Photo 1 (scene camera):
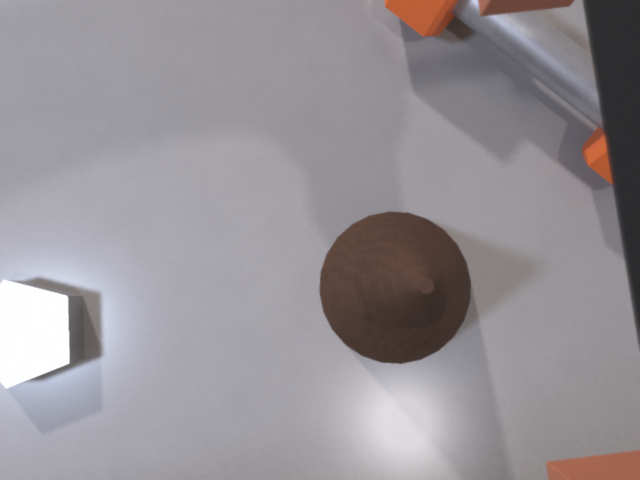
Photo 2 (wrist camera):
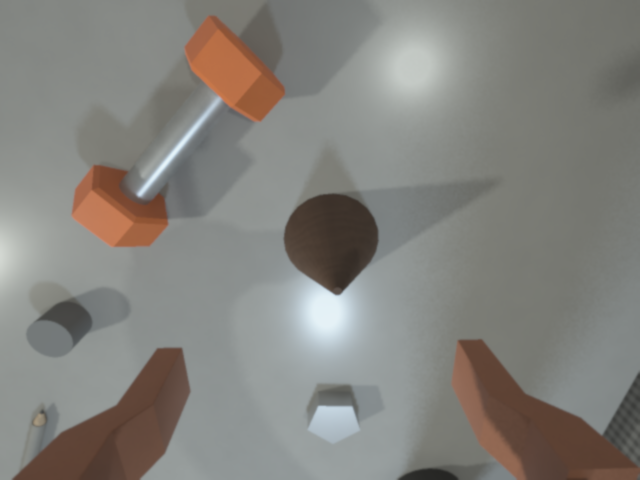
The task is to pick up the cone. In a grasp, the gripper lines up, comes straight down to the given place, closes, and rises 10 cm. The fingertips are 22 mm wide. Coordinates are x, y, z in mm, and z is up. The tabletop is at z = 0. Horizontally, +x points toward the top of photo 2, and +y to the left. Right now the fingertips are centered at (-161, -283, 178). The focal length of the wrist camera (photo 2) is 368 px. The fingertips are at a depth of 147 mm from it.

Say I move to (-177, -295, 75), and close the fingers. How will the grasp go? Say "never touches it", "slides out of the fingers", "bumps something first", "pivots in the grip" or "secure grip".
secure grip

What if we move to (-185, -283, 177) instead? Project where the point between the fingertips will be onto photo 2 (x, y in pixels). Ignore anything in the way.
(320, 410)

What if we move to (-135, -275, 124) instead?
(303, 254)

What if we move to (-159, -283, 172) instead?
(321, 354)

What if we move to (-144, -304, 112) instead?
(358, 259)
